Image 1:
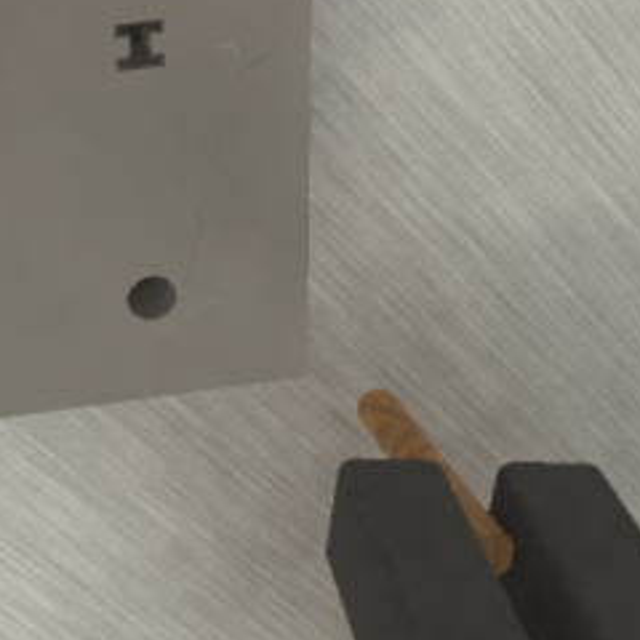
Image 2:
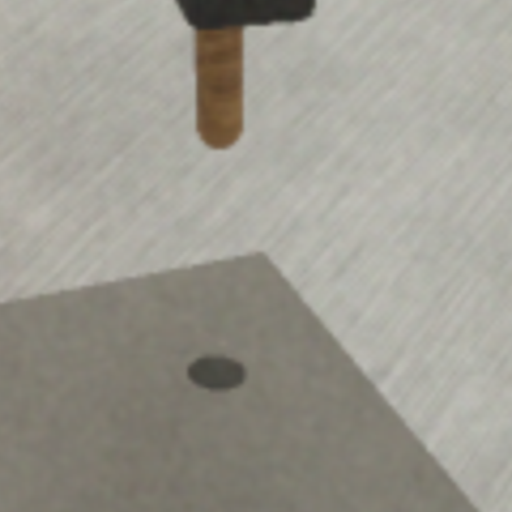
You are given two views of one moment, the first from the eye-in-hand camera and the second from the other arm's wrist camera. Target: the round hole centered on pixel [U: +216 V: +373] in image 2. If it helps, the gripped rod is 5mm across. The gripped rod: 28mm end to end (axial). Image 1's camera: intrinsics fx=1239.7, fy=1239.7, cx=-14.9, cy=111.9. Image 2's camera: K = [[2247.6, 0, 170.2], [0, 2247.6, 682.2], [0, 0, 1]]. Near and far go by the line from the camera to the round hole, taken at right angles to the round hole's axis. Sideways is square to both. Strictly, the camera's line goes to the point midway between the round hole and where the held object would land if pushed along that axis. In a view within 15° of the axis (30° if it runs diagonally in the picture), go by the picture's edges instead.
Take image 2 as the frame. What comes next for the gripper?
Tilt the gripped rod's tail end 4.6° right, pivoting on its tip. Move the gripped rod 1.5 mm right and 24.6 mm toward the camera. Then slide it straight in.
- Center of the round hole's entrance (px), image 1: [152, 298]
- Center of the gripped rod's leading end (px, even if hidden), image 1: [371, 399]
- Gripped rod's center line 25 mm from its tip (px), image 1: [473, 536]
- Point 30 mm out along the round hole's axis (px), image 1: [218, 458]
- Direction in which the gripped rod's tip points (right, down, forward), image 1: [-0.10, -0.31, 0.95]
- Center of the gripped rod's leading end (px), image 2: [220, 146]
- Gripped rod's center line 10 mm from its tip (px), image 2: [218, 61]
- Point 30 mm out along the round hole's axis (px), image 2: [238, 107]
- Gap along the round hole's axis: 11.9 mm
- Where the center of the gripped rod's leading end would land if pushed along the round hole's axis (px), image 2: [212, 242]
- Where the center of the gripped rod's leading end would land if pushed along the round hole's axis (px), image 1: [334, 342]
